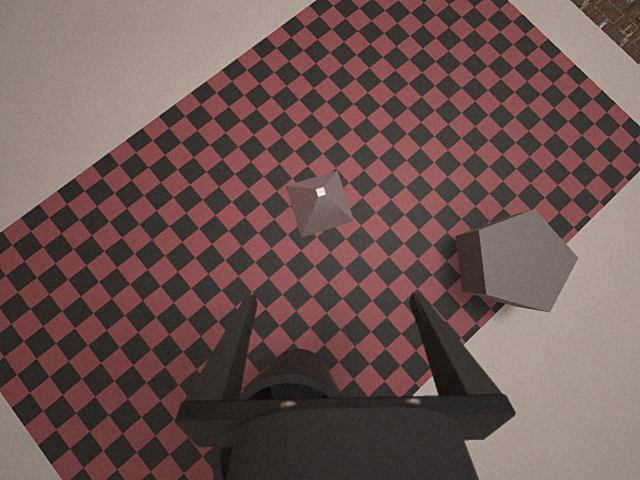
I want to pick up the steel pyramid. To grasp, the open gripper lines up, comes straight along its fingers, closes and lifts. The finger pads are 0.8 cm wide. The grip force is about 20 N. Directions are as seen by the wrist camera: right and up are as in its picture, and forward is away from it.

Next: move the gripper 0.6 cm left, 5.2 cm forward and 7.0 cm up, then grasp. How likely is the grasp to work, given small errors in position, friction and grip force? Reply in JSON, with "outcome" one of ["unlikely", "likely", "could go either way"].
{"outcome": "unlikely"}

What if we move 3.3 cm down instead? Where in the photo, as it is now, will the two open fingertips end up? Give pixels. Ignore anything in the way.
(256, 367) and (410, 364)
